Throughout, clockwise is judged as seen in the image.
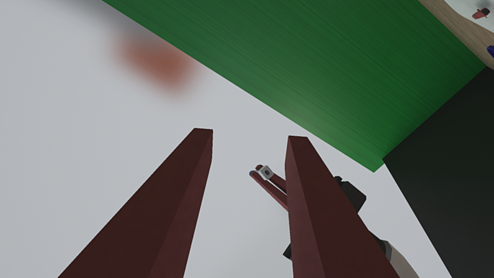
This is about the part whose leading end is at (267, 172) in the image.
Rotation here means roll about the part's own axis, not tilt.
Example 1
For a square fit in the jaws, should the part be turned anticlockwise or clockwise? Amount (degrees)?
Anticlockwise, 12°
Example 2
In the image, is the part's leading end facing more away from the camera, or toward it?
Toward
